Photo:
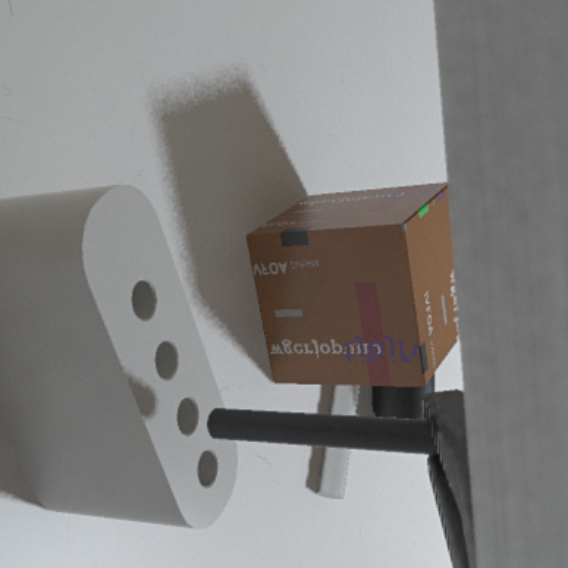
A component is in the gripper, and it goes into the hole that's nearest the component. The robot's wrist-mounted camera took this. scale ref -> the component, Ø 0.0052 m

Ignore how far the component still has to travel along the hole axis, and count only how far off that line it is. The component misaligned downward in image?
Yes

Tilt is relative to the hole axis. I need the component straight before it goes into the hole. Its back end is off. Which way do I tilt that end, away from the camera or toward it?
Toward the camera.

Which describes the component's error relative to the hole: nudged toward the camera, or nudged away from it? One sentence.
It's nudged toward the camera.
